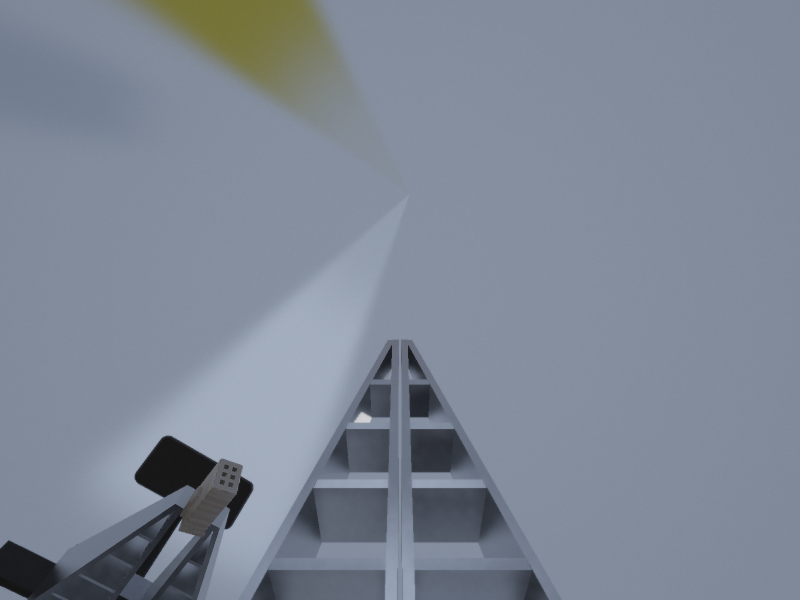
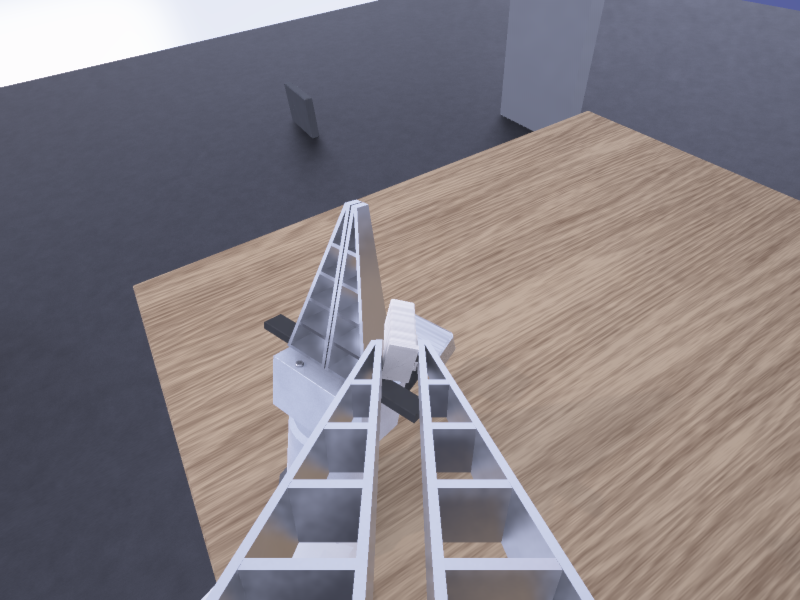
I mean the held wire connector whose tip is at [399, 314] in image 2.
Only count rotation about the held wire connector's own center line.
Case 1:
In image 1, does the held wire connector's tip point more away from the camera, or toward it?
toward
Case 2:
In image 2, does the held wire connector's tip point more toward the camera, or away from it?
away
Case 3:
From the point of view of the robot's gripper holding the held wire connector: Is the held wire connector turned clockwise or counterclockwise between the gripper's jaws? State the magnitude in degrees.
clockwise, 13°
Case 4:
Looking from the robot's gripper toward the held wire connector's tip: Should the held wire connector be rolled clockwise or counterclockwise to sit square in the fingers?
counterclockwise
